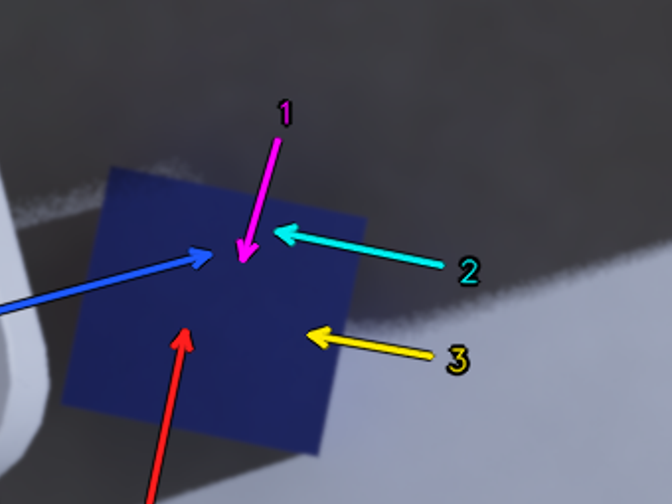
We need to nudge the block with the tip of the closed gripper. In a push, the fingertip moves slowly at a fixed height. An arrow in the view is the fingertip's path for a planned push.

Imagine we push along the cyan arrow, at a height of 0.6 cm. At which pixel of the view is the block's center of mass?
[220, 317]

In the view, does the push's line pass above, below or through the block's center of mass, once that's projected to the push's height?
Above it

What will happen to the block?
It slides, and turns counterclockwise by about 35° (seen from above).
